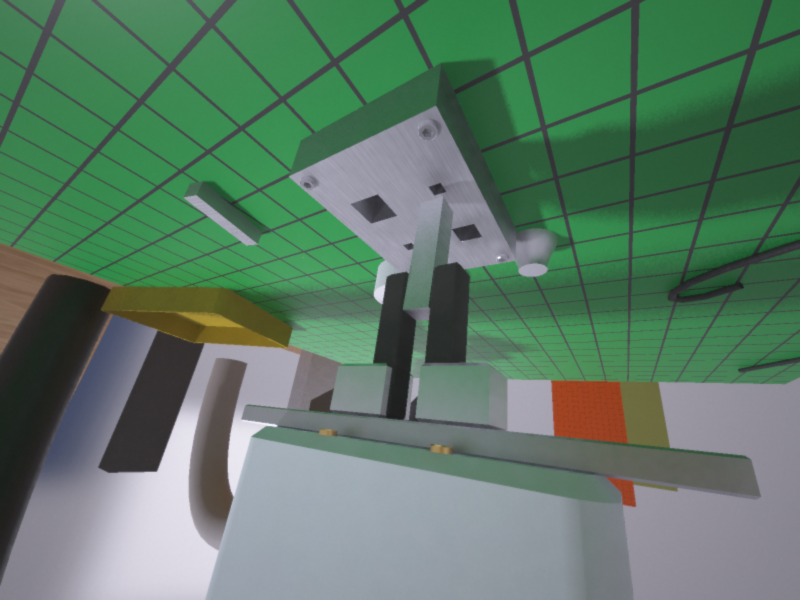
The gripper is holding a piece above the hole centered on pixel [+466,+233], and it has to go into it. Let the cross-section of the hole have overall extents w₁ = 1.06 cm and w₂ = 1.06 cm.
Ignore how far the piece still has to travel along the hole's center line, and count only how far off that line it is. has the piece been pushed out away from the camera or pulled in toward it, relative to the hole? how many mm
pulled in toward the camera, 25.8 mm

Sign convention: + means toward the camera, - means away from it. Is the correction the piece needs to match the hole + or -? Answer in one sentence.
The correction is -.

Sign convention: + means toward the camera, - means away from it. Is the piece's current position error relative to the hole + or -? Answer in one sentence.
The error is +.

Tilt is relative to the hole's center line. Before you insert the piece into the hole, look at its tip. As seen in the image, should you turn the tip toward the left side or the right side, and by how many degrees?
The left side, 1.6 degrees

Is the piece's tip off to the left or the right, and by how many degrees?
The right, 1.6°

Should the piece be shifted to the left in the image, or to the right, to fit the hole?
It should be shifted to the right.

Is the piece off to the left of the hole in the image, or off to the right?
It's off to the left.

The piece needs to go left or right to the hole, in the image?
Right

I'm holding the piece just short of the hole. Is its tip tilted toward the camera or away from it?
Away from the camera.
